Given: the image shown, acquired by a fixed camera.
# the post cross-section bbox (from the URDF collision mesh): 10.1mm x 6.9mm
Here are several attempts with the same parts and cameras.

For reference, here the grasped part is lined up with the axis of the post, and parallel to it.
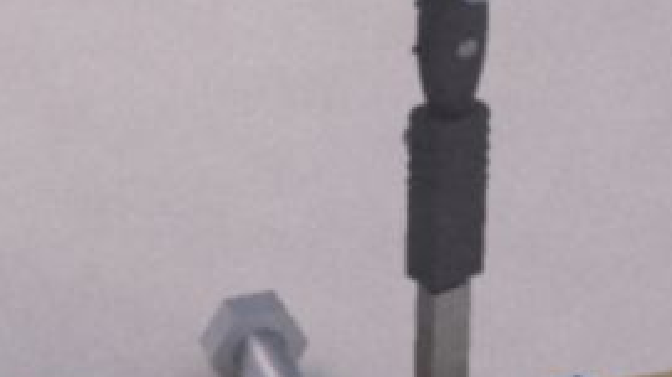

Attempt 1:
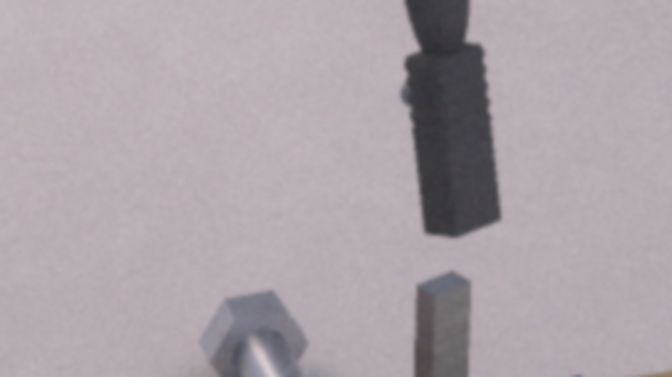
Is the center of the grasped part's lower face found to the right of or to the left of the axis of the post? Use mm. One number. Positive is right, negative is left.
4
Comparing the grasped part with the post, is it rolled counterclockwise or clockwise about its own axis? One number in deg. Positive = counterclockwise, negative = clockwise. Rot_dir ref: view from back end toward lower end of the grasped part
5.5
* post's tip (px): [444, 283]

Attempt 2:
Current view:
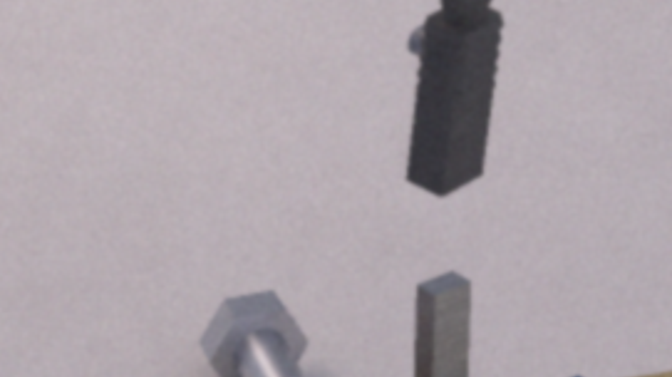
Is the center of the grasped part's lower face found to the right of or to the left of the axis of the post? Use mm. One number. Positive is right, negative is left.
-1
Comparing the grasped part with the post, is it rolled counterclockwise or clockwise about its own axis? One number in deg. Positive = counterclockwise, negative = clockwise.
11.3
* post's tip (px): [444, 283]

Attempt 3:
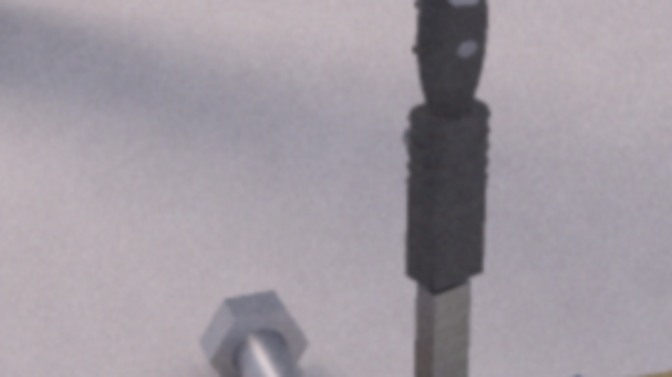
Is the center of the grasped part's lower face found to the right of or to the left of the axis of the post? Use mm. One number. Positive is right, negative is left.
0
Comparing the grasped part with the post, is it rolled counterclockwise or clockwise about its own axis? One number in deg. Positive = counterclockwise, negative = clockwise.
0.0
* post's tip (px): [444, 283]

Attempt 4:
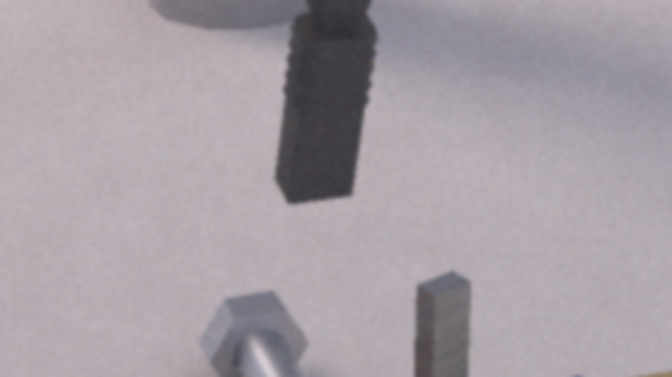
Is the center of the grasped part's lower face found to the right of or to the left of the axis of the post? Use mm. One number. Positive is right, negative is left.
-29
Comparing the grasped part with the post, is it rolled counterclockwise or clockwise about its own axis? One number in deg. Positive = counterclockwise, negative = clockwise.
-17.4
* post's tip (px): [444, 283]

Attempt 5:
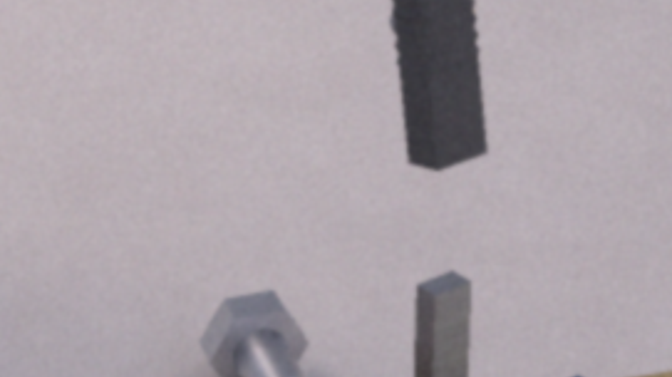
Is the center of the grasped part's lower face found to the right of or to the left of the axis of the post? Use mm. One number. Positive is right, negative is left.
0
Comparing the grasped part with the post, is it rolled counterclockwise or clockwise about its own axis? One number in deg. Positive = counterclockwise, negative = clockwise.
0.0
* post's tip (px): [444, 283]

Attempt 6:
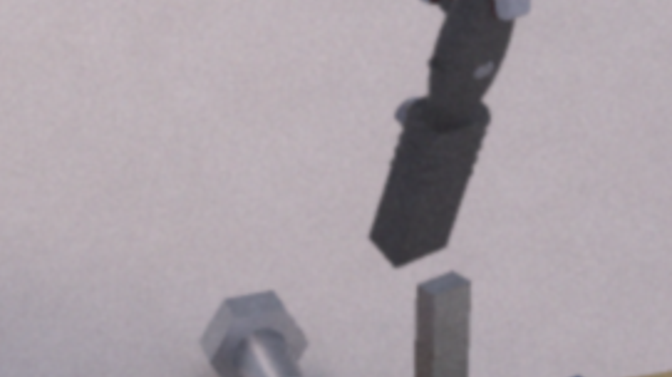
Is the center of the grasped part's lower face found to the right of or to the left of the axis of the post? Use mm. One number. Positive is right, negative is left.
-8
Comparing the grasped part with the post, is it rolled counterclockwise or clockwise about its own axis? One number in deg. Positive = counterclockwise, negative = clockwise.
0.7
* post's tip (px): [444, 283]

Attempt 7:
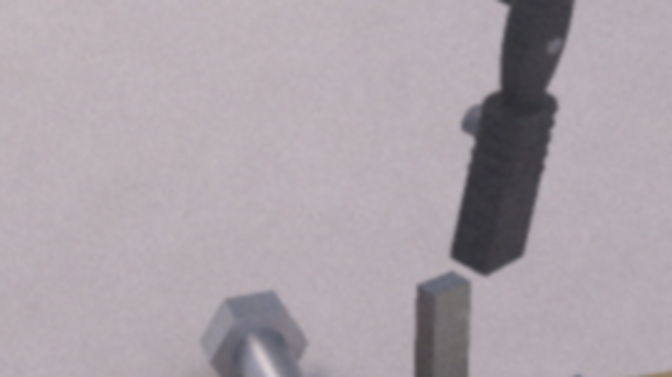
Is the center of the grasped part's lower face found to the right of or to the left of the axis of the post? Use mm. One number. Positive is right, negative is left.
9
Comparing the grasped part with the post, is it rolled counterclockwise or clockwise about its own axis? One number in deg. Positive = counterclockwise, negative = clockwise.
12.2
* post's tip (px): [444, 283]
